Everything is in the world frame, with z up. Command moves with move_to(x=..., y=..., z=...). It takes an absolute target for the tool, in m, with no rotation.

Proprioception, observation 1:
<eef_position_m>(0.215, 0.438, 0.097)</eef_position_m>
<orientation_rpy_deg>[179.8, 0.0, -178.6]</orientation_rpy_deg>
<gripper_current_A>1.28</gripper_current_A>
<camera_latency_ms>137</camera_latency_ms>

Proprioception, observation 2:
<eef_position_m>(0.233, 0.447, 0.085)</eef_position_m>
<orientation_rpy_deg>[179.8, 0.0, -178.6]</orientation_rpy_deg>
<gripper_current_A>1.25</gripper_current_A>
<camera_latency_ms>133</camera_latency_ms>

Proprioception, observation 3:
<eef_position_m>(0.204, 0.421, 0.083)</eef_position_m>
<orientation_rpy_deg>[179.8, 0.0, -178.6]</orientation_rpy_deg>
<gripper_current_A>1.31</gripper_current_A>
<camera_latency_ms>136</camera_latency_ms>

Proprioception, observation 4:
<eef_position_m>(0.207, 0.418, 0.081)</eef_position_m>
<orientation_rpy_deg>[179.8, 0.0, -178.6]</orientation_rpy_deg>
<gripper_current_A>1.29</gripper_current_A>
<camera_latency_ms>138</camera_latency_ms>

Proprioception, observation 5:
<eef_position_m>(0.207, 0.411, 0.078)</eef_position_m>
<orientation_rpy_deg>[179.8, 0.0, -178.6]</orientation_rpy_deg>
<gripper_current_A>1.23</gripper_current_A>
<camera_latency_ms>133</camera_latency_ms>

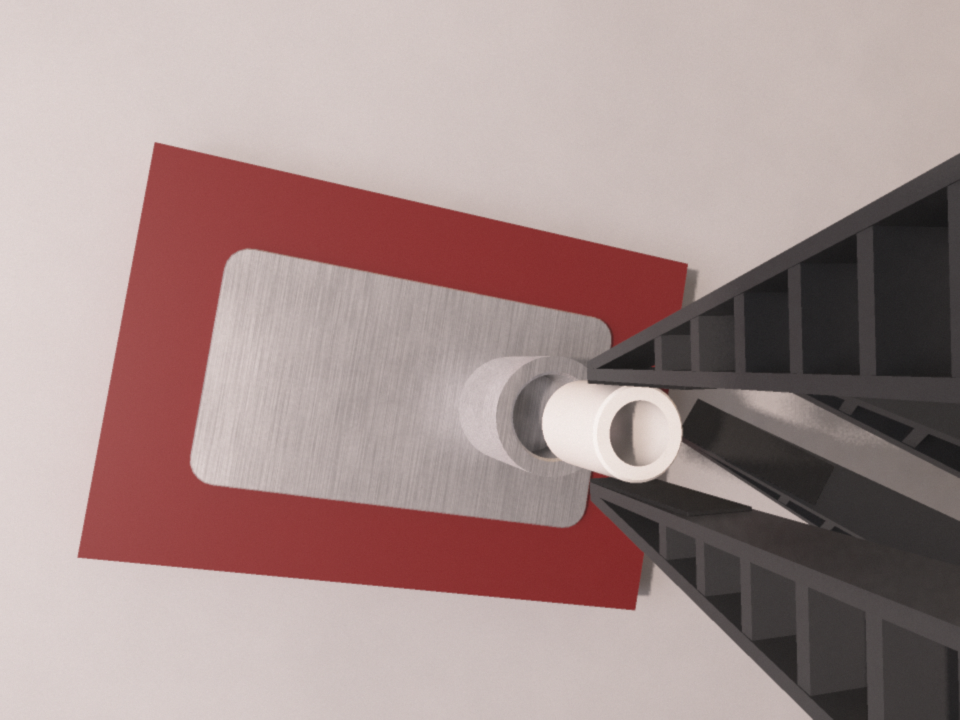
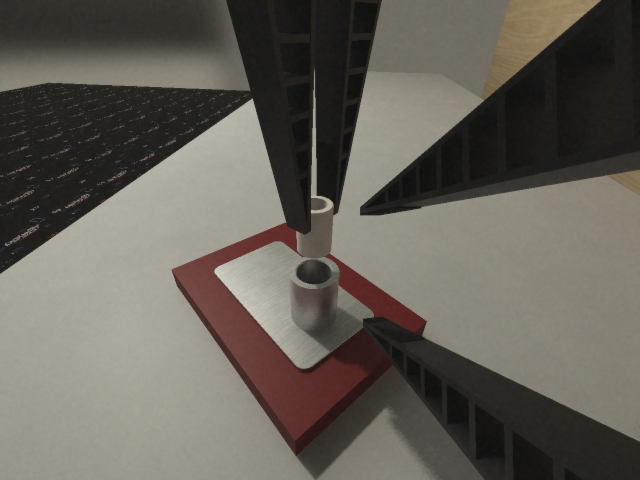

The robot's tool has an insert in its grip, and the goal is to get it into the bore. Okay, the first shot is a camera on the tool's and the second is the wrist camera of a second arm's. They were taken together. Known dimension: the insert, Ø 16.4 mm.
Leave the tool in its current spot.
move_to(x=0.207, y=0.411, z=0.078)
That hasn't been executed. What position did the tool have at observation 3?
(0.204, 0.421, 0.083)
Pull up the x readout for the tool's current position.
0.207 m
